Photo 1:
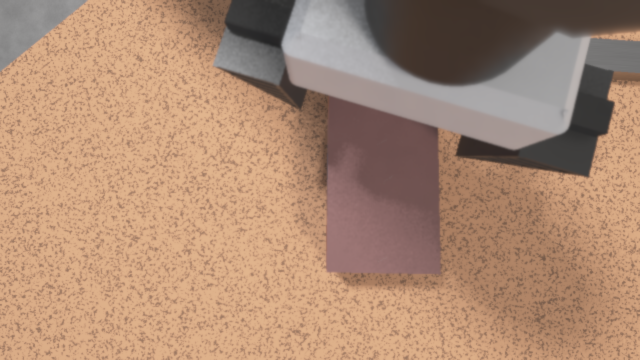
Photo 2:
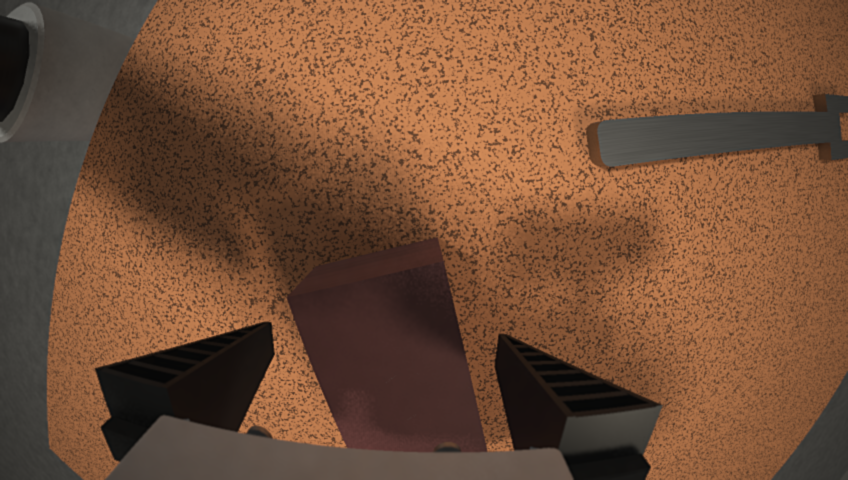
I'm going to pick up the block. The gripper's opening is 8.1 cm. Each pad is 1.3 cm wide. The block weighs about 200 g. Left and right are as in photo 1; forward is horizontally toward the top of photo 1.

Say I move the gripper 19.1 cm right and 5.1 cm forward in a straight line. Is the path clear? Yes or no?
No
